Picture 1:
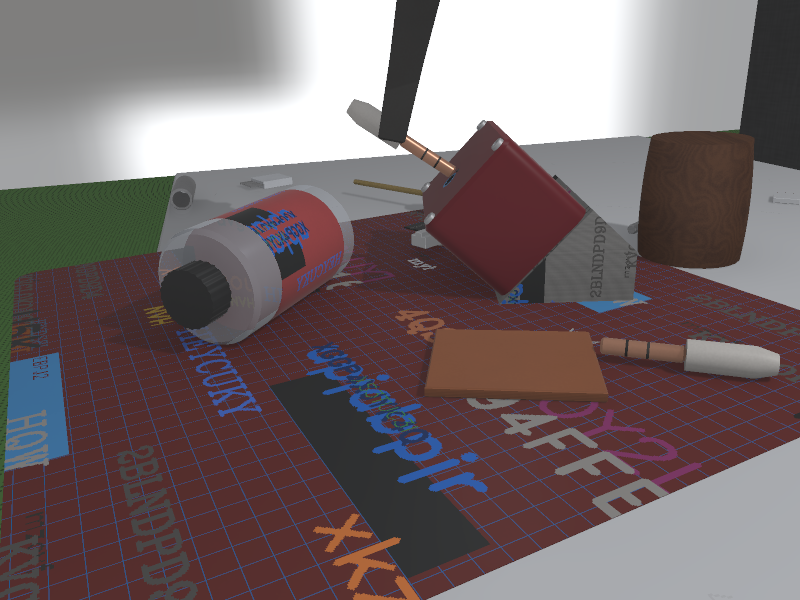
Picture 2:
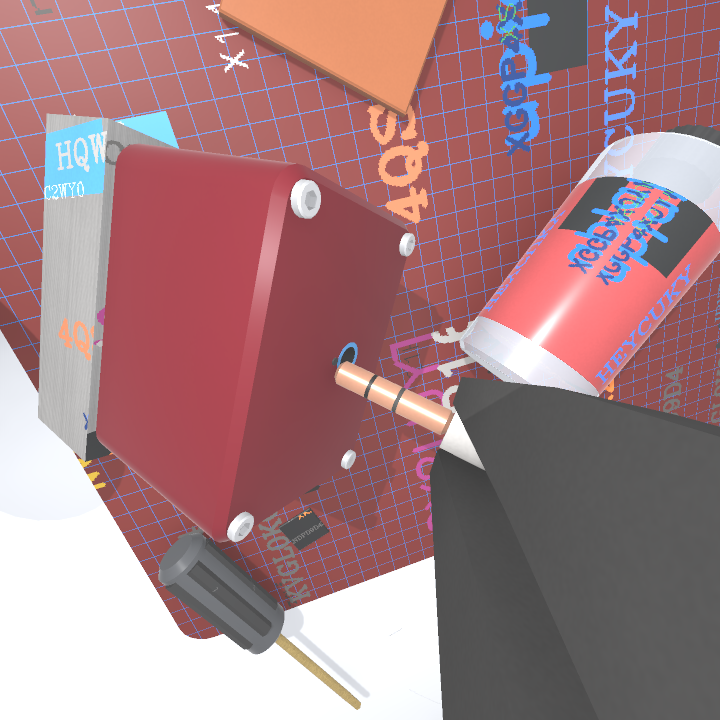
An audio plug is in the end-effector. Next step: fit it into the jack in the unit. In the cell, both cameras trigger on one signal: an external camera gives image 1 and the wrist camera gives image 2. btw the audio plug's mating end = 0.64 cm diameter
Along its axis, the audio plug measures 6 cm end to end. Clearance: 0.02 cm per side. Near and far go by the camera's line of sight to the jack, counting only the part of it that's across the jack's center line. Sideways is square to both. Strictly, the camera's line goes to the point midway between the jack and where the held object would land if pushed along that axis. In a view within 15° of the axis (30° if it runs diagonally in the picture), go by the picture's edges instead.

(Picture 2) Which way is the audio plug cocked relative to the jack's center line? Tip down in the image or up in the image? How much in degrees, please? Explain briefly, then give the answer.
Tip at (339, 371)
30 mm back along its center line: (449, 424)
If it were straight, that would be at (449, 419)
The difference has a component of 5.6 px down in the image
At about 4.45 px/mm, that's 5.6 / 4.45 = 1.3 mm
Its tail end leans asin(1.3 / 30) = 2° that way, so its tip points up in the image
=> Up, 2°

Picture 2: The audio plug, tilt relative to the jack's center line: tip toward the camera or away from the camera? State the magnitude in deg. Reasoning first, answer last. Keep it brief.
If it were straight, the audio plug would be seen about 61° from end-on
It's seen about 72° from end-on
Its tail end leans 72 - 61 = 11° away from the camera, so its tip points toward the camera
=> Toward, 11°

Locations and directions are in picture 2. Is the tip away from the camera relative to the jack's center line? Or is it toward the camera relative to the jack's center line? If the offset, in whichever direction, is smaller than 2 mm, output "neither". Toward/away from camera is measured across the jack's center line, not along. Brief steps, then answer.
Picture 2: tip at (339, 371), jack at (347, 358)
Picture 1: tip at (453, 172), jack at (449, 180)
Let g be the gap along the axis, d the offset away from picture 2's camera, and s the offset downward in picture 2
s ≈ 3.7 mm
In picture 2 it looks -0.8 mm out along the axis: 0.88 g + 0.48 d - 0.01 s = -0.8
In picture 1 it looks -4.0 mm across the axis (down is positive): 0.91 d - 0.41 s = -4.0
Solving: g = 0.6 mm, d = -2.7 mm
=> Toward
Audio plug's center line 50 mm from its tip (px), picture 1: (367, 117)
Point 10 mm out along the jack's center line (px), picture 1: (434, 166)
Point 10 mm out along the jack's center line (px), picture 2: (380, 372)
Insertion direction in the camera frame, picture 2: [-0.83, -0.34, 0.45]
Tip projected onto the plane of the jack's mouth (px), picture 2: (337, 370)
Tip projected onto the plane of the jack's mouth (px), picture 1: (454, 173)

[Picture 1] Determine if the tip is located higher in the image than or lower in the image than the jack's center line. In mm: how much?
Higher, 4.0 mm

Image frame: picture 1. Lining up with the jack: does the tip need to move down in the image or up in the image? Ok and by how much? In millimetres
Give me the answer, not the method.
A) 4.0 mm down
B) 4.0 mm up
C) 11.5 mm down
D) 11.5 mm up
A
